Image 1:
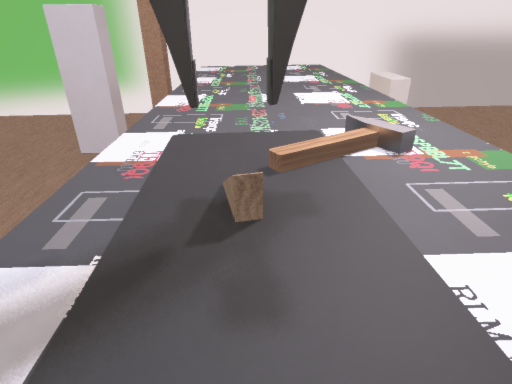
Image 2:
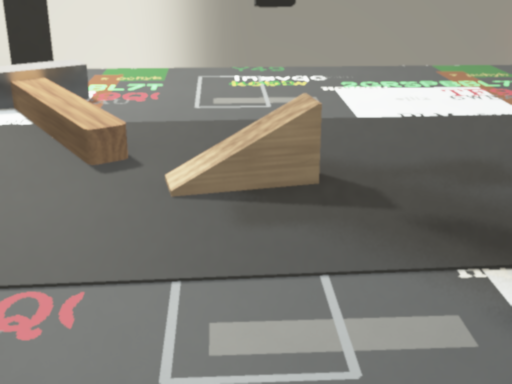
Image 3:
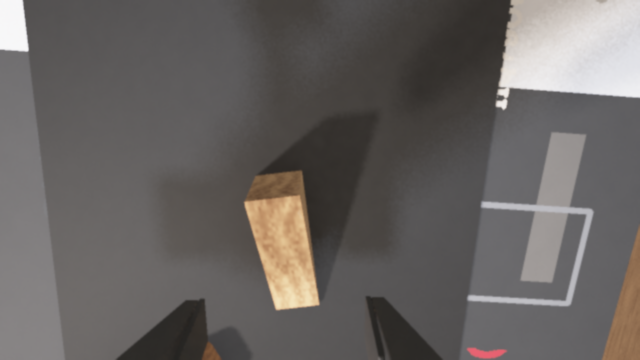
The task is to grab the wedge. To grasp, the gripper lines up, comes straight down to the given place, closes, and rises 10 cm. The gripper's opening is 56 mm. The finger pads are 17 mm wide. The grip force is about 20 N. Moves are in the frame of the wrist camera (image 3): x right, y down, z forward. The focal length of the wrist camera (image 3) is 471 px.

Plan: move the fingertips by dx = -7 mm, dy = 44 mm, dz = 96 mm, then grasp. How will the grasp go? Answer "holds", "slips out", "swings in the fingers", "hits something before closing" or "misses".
misses

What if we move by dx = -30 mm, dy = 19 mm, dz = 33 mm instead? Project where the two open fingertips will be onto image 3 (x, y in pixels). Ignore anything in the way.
(154, 340) and (286, 338)

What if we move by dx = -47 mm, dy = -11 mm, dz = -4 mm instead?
(69, 290) and (231, 288)

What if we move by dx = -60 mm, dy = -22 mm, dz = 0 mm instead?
(37, 256) and (196, 253)

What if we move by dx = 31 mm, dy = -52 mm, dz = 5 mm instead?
(295, 172) and (447, 170)
